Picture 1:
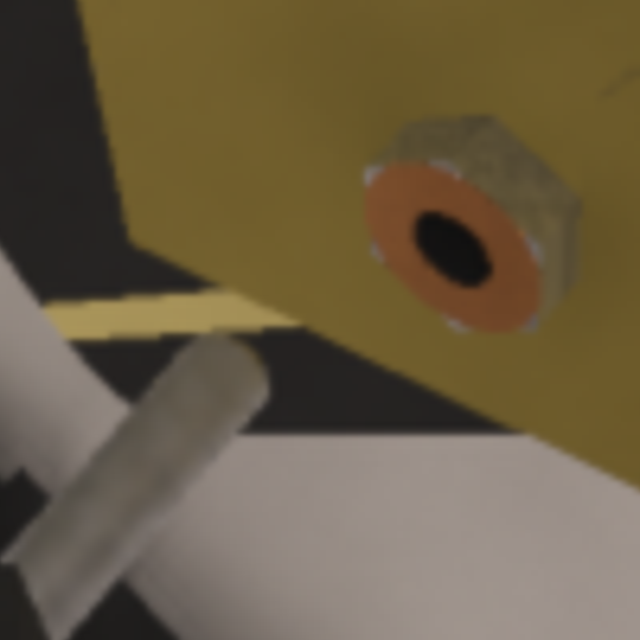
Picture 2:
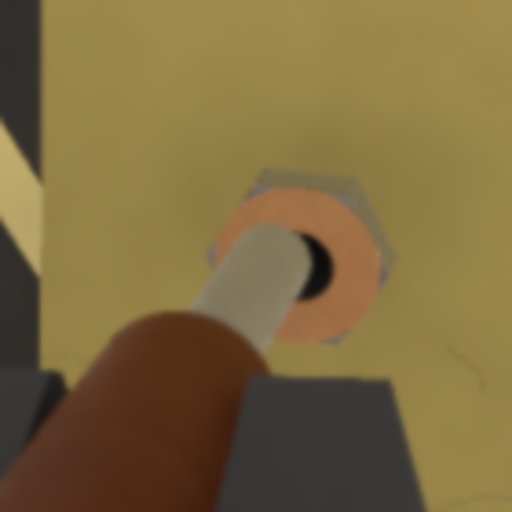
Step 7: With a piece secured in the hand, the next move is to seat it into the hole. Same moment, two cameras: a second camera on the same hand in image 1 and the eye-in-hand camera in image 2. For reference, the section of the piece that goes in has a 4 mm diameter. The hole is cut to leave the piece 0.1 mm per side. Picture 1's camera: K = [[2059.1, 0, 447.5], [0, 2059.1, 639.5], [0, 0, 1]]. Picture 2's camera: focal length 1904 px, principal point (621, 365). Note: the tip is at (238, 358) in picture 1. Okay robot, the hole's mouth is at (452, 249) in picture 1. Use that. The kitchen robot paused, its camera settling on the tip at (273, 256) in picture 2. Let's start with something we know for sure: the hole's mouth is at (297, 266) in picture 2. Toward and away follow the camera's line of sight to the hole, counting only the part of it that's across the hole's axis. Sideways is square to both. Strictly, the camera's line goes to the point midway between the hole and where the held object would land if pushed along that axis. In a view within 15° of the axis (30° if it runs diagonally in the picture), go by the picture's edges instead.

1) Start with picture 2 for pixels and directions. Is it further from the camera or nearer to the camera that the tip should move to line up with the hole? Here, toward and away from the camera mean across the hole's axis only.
further
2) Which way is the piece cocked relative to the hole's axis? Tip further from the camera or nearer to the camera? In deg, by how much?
nearer, 1 degree
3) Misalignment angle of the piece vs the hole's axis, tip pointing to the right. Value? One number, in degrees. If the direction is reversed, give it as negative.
+1
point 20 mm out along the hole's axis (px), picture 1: (182, 560)
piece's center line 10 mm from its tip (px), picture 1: (97, 523)
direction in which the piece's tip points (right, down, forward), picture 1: [0.53, -0.73, 0.42]
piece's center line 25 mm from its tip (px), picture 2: (140, 468)
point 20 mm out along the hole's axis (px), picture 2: (227, 405)
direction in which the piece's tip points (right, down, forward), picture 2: [0.04, -0.38, 0.92]
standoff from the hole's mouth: 10 mm
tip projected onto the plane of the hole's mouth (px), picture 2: (306, 197)
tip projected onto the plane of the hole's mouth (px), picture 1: (373, 209)
